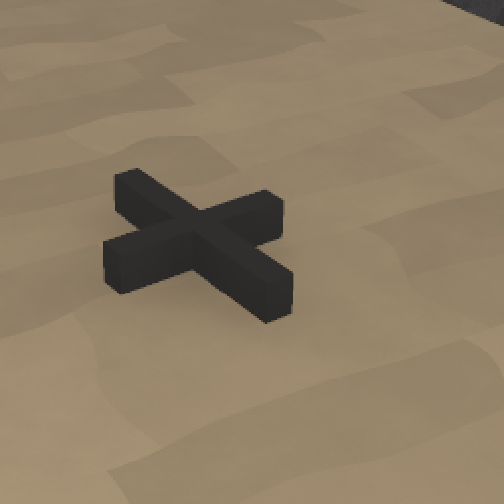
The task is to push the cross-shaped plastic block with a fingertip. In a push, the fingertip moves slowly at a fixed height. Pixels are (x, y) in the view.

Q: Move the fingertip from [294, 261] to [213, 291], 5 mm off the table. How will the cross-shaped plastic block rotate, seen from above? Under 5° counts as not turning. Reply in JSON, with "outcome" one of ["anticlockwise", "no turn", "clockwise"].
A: {"outcome": "clockwise"}
